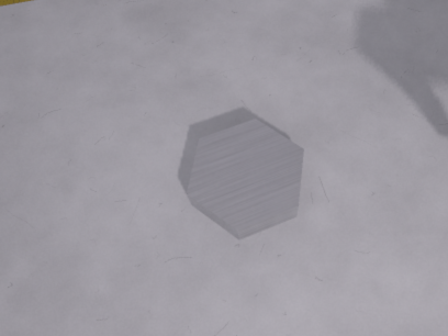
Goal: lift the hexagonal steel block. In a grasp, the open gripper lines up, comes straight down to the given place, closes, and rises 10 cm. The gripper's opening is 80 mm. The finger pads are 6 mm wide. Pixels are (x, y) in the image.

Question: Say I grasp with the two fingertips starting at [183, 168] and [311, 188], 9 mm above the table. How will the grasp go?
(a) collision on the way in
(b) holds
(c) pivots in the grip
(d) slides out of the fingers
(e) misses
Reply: b
